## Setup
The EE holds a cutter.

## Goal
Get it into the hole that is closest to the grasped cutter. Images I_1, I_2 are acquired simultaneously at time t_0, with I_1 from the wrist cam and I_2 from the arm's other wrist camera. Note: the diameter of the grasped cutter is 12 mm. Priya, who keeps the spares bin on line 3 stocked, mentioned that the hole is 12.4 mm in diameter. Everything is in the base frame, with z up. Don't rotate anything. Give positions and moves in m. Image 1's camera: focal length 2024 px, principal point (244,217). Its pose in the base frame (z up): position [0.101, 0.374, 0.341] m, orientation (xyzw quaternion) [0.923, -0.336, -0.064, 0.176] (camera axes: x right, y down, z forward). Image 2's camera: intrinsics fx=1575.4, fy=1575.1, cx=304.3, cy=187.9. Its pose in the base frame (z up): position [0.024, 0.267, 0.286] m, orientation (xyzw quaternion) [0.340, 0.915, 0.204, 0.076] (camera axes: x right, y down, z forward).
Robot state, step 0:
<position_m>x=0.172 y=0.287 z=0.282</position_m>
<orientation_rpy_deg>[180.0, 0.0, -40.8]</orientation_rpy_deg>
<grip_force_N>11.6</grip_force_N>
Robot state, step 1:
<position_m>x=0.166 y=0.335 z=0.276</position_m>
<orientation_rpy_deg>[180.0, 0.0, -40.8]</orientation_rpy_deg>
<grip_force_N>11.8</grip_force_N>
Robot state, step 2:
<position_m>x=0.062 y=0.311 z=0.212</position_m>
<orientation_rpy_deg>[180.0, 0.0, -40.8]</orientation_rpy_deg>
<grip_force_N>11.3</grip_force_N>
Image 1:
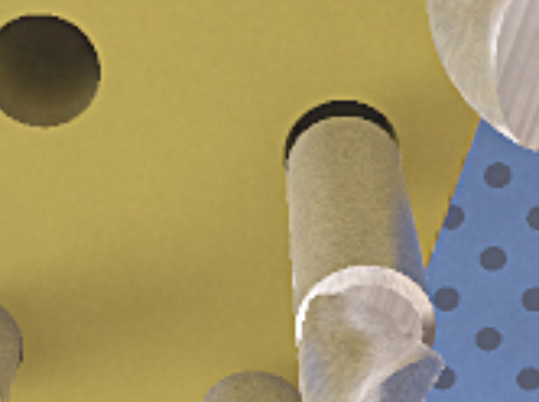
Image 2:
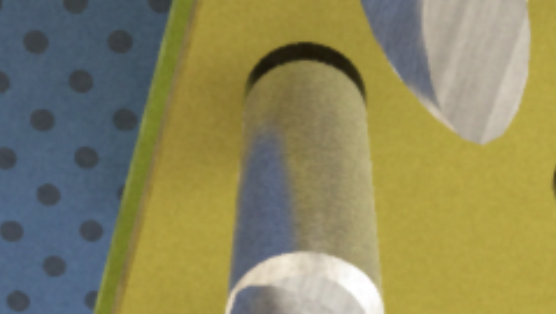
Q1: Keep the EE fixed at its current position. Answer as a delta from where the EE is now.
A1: x=0.000 y=0.000 z=0.000
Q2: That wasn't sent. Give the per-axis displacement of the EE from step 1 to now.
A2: x=-0.104 y=-0.024 z=-0.064
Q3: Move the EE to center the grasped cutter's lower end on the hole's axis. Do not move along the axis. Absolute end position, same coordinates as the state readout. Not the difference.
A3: x=0.062 y=0.311 z=0.212
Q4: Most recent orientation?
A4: [180.0, 0.0, -40.8]
